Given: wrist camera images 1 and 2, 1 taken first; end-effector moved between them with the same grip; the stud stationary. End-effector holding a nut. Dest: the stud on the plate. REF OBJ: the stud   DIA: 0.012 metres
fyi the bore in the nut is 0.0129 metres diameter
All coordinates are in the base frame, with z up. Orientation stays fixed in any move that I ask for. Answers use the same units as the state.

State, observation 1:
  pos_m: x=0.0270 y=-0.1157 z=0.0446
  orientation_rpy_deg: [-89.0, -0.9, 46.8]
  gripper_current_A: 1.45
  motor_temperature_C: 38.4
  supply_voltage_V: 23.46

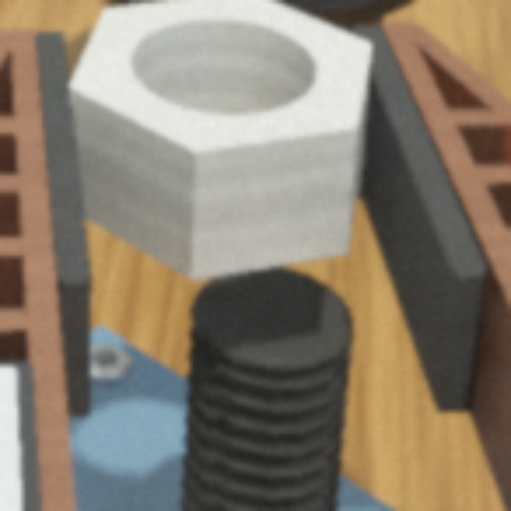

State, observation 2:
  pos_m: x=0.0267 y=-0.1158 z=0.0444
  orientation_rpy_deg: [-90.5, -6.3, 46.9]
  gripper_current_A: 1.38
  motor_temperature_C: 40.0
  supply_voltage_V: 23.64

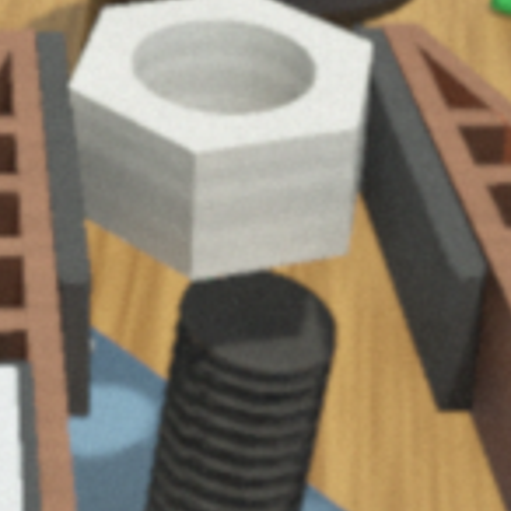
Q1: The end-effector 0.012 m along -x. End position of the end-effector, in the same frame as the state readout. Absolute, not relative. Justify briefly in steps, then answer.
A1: Now at x=0.0267 y=-0.1158 z=0.0444
Move by x=-0.0120 y=0.0000 z=0.0000
x: 0.0267 - 0.0120 = 0.0147
y: -0.1158 + 0.0000 = -0.1158
z: 0.0444 + 0.0000 = 0.0444
Answer: x=0.0147 y=-0.1158 z=0.0444

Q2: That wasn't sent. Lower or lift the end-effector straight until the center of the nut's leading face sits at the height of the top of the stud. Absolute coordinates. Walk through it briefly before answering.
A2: Now at x=0.0267 y=-0.1158 z=0.0444
Move by x=0.0000 y=0.0000 z=-0.0092
x: 0.0267 + 0.0000 = 0.0267
y: -0.1158 + 0.0000 = -0.1158
z: 0.0444 - 0.0092 = 0.0352
Answer: x=0.0267 y=-0.1158 z=0.0352
